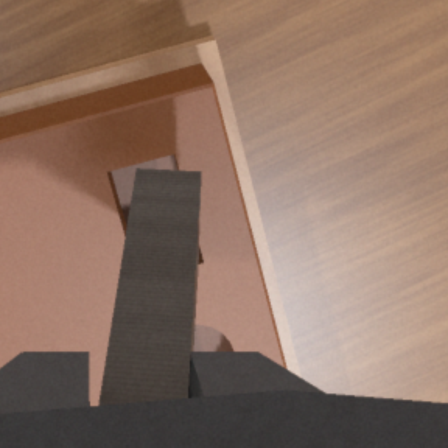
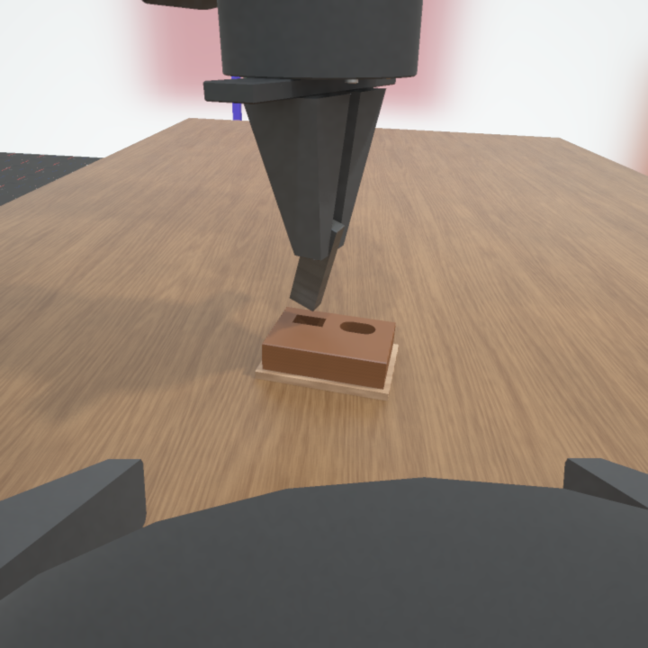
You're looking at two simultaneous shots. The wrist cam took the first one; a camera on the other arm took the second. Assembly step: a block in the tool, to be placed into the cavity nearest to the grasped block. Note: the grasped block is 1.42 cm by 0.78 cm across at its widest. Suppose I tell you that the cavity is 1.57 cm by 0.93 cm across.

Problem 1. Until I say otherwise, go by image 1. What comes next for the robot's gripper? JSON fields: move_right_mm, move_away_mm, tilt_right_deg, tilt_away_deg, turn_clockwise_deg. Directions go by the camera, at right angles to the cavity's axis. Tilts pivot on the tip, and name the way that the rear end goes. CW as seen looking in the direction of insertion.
{"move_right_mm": -1.6, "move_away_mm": 3.1, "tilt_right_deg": 11, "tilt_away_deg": -14, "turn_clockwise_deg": -15}
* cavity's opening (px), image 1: (156, 218)
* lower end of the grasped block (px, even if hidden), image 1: (168, 216)
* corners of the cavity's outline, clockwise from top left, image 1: (106, 172), (175, 154), (204, 263), (137, 280)
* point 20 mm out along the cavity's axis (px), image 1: (168, 275)
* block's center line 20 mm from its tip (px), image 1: (157, 324)
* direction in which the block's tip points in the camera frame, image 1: [0.13, -0.46, 0.88]
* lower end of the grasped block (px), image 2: (304, 301)
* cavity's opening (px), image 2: (309, 320)
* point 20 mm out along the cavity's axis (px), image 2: (310, 284)
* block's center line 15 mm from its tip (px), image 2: (311, 279)
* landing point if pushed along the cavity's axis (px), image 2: (304, 318)
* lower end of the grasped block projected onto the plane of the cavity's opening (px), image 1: (162, 193)

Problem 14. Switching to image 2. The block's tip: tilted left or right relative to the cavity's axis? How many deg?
left, 11°

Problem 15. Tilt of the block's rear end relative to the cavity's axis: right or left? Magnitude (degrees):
right, 11°

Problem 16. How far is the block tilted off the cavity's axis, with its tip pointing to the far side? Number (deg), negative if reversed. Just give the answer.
15
